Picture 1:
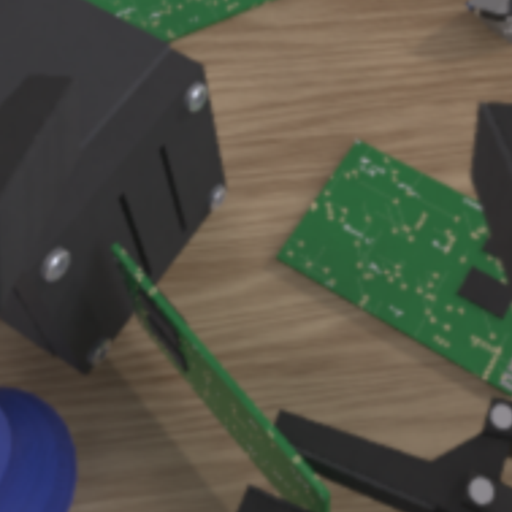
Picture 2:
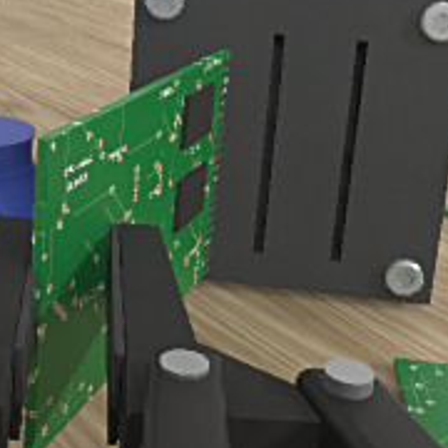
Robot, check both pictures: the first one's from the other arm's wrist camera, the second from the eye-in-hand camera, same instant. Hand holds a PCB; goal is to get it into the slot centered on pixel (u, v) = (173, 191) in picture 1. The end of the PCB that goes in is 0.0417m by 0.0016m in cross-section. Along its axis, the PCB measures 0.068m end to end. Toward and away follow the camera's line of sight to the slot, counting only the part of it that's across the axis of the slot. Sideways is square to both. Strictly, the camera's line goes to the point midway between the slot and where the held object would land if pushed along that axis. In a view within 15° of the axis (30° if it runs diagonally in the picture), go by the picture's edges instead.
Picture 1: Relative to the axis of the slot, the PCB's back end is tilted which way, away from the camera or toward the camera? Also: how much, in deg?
Toward, 5°

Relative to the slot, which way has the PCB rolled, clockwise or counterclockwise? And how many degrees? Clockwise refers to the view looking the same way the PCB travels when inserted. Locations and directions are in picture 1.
Clockwise, 1°

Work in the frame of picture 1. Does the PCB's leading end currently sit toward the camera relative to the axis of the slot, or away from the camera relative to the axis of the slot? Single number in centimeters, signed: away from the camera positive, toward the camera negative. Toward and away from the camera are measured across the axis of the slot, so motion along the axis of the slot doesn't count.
-0.45

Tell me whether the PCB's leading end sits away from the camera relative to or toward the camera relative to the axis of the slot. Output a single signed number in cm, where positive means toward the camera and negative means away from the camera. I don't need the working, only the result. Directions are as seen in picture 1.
0.45

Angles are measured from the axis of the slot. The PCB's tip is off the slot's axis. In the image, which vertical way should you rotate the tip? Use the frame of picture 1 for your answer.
Down

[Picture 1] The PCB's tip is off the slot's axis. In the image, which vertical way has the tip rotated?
Up

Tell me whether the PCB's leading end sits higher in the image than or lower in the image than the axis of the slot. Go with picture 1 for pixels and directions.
Lower

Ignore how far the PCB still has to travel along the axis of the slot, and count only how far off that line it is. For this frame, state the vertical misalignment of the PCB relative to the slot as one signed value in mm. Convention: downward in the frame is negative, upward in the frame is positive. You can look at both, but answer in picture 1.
-23.5 mm
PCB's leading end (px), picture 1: (128, 285)
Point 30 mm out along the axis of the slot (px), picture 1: (277, 252)
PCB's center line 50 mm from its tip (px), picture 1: (270, 455)
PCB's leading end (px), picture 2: (215, 163)
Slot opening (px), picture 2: (348, 154)
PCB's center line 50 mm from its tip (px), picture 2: (97, 257)
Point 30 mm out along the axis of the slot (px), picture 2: (364, 210)
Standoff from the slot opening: 0.46 cm
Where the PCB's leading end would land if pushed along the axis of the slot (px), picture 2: (216, 156)
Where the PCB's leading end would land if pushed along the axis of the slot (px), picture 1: (113, 275)
